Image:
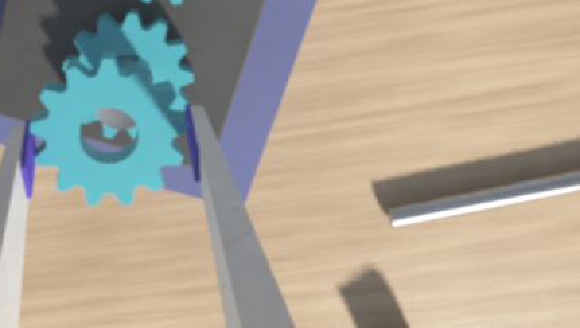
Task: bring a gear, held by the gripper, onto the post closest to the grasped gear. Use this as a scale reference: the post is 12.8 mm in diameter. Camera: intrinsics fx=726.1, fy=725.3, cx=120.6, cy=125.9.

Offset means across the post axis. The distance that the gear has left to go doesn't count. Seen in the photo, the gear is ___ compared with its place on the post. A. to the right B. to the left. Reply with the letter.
B
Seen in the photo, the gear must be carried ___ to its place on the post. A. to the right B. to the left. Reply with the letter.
A
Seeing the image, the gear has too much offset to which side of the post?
The left
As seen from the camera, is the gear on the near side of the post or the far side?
far
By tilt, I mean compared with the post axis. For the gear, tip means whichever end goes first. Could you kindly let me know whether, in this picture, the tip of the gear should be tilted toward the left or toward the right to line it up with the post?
The tip should be tilted toward the right.
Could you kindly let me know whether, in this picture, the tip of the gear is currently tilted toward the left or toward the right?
The tip is tilted toward the left.
